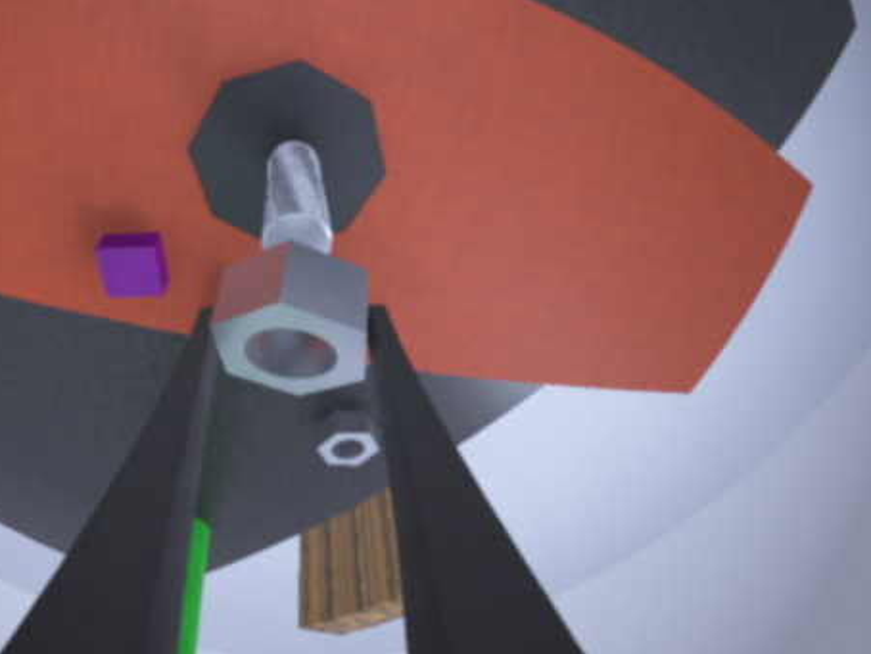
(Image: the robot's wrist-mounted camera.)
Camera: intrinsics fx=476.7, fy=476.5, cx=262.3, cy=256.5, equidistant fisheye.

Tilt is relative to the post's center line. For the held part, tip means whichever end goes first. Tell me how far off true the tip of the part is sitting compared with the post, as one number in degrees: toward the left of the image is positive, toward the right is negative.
-8°

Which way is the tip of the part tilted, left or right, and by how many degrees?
Right, 8 degrees

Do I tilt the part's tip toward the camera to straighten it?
No.

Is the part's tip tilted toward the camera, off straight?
Yes.

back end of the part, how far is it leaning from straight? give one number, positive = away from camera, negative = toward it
+15°
